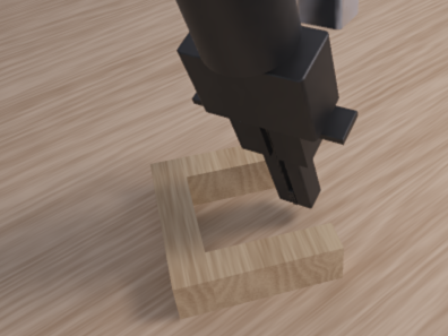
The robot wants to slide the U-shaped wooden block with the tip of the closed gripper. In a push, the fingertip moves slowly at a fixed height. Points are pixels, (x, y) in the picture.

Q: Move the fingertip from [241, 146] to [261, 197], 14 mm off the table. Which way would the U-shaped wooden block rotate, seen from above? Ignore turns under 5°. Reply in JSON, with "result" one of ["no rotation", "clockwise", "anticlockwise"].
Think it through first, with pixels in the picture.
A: In the picture, it goes mostly down.
The center of mass is at [225, 221].
The push's line passes right of the center of mass.
Pushing down, right of the center of mass, turns it clockwise.
Answer: {"result": "clockwise"}
